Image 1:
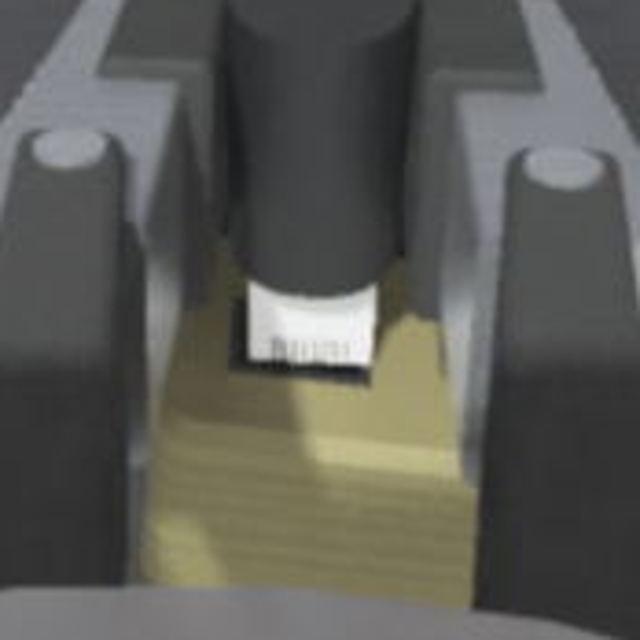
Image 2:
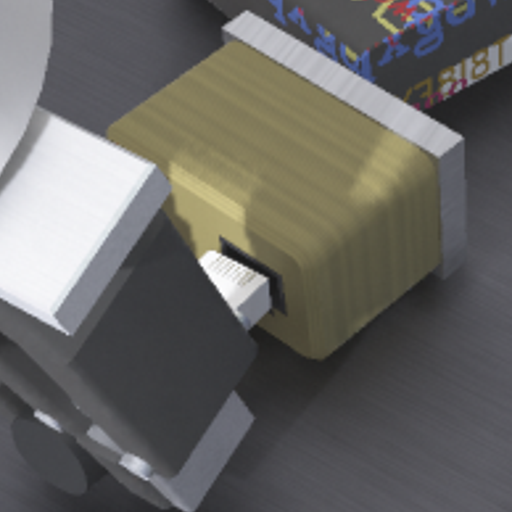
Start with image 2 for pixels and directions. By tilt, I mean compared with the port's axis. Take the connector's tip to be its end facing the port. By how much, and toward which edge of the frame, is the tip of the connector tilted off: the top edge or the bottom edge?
4° toward the top edge
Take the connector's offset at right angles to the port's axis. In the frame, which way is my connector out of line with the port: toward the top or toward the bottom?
top
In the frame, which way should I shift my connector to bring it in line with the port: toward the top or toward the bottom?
bottom
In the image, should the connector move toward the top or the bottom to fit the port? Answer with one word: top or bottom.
bottom
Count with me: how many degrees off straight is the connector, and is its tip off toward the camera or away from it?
6 degrees, away from the camera.
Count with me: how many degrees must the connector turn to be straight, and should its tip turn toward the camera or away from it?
6 degrees, toward the camera.
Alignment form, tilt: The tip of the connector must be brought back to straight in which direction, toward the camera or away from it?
The tip must be brought back 6° toward the camera.
